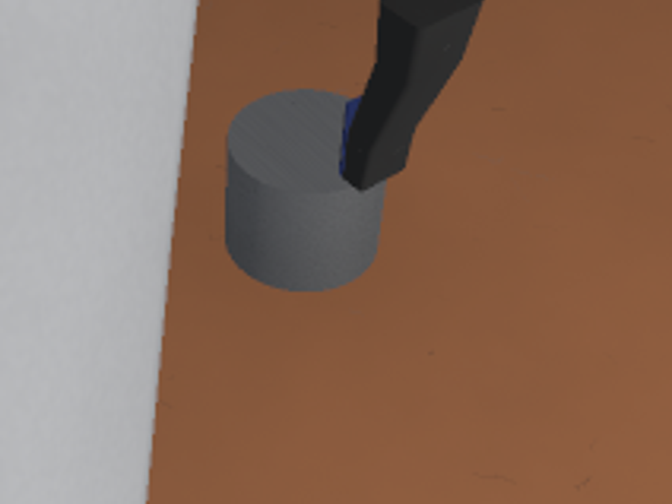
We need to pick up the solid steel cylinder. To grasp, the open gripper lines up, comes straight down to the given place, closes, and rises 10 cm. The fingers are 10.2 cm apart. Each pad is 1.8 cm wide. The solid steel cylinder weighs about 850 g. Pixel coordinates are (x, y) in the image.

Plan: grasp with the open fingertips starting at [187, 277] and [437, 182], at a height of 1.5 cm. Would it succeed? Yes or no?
Yes
